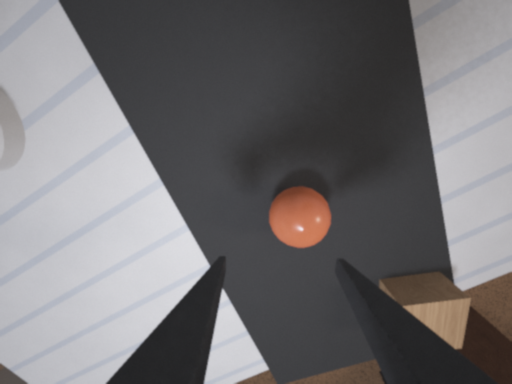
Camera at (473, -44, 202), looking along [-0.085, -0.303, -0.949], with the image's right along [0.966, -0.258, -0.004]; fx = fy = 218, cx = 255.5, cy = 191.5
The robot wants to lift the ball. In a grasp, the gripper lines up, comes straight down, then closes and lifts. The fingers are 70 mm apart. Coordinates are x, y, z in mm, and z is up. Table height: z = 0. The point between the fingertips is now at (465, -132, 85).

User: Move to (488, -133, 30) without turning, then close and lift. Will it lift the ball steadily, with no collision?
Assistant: Yes
